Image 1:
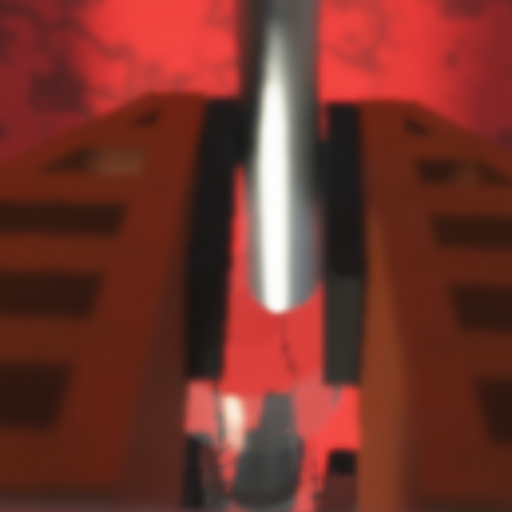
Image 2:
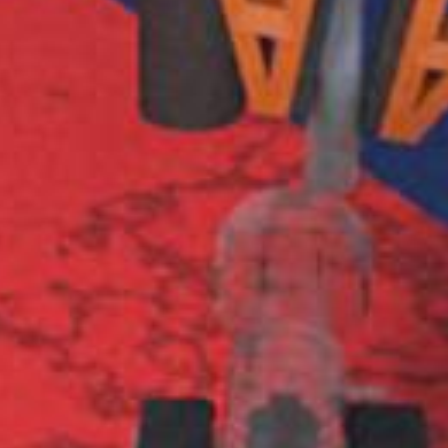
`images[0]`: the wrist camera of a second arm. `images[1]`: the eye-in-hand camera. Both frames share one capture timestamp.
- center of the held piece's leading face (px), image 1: (250, 318)
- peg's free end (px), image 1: (283, 279)
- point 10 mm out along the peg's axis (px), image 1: (284, 352)
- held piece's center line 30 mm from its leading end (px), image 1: (262, 509)
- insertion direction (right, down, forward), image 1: [-0.02, -0.76, -0.65]
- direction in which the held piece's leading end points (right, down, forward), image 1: [-0.03, -0.79, -0.61]
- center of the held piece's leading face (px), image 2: (292, 252)
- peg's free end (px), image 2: (331, 174)
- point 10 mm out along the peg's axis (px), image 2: (328, 224)
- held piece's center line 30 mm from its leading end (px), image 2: (283, 427)
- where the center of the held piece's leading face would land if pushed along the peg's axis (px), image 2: (297, 199)
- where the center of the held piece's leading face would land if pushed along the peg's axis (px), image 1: (246, 241)

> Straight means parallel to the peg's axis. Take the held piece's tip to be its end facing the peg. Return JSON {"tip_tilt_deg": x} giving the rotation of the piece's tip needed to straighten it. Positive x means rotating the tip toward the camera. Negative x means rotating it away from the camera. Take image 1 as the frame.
{"tip_tilt_deg": 3}

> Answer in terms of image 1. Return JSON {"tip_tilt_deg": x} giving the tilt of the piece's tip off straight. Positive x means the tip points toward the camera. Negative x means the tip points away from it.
{"tip_tilt_deg": -3}

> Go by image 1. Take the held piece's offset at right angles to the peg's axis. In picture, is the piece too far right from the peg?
No

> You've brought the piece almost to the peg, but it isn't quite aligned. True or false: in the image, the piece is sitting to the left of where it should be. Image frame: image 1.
True

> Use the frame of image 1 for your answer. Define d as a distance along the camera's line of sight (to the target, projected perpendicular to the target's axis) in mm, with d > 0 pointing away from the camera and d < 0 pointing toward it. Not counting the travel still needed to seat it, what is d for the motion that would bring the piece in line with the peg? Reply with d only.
-4.2

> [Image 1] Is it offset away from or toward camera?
Away

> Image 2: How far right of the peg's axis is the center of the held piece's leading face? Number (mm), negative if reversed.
-3.7

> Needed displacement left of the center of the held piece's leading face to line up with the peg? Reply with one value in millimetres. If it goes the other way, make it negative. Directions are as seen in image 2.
-3.7

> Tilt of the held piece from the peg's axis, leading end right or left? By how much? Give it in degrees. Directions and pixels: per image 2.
left, 1°
